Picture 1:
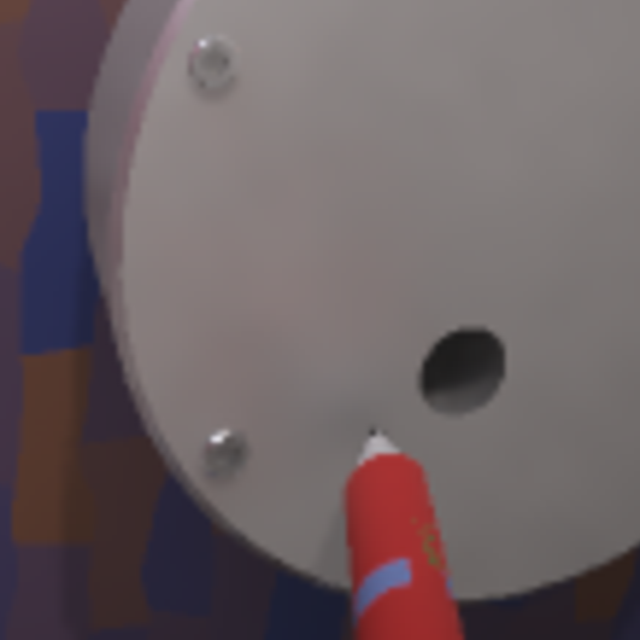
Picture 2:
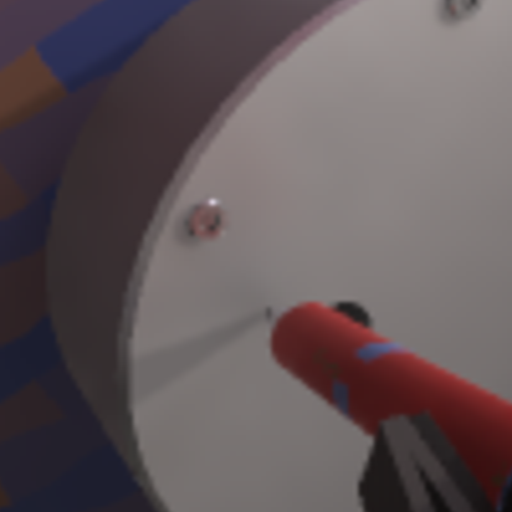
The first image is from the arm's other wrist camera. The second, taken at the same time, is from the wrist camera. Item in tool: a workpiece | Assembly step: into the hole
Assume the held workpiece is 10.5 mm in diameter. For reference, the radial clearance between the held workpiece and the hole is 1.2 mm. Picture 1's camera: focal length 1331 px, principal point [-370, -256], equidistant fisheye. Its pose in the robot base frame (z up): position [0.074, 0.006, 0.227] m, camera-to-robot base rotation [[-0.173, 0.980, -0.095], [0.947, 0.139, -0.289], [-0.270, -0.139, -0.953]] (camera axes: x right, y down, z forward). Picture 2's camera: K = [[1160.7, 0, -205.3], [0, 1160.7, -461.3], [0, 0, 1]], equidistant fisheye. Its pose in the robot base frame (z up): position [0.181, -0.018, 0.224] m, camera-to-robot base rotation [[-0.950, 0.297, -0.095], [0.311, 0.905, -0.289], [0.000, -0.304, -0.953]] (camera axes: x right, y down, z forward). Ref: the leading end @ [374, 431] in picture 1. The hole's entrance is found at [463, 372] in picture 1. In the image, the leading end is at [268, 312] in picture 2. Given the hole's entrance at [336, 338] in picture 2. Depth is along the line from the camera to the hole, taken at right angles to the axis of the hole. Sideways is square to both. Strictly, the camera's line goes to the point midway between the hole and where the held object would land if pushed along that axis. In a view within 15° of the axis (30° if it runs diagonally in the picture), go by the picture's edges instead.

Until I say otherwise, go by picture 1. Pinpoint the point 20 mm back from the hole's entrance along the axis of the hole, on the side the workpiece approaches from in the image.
[513, 421]

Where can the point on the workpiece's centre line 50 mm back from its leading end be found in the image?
[405, 615]

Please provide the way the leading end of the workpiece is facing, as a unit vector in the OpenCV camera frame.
[0.44, 0.10, 0.89]

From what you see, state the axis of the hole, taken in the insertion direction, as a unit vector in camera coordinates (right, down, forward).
[0.27, 0.14, 0.95]

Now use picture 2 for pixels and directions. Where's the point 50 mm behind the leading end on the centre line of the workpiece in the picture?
[383, 388]

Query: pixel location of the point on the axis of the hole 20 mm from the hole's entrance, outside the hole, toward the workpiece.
[393, 379]

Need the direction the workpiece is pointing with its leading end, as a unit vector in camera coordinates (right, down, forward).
[0.11, 0.43, 0.89]

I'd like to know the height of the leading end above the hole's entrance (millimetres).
0.2 mm

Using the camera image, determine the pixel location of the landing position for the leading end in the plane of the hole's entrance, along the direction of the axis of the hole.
[268, 311]

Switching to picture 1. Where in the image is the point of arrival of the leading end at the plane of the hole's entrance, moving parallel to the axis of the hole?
[373, 431]

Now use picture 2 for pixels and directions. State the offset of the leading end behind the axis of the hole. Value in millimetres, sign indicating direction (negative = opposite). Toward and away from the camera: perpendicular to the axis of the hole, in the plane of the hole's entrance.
-14.0

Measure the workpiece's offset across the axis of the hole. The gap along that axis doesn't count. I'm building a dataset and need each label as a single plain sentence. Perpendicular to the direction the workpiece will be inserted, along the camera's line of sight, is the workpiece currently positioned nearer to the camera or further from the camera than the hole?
It is positioned nearer to the camera.

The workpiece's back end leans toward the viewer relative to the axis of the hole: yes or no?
yes

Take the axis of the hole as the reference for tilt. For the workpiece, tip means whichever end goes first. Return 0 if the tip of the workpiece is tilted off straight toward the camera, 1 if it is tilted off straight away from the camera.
1

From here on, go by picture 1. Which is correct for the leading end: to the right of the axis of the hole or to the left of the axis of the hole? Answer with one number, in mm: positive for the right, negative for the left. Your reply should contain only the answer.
-12.3

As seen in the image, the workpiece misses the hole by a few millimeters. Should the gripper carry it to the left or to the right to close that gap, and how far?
To the right, 12.3 mm
